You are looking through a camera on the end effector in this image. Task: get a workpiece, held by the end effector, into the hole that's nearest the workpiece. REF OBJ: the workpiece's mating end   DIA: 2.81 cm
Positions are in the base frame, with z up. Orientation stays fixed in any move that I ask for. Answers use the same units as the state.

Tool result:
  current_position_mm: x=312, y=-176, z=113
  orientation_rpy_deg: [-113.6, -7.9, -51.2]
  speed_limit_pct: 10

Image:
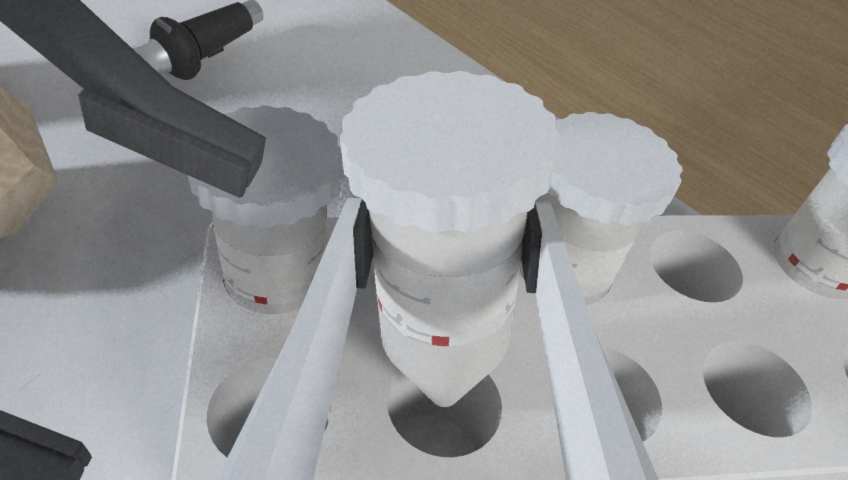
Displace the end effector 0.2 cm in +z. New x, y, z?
x=312, y=-176, z=115
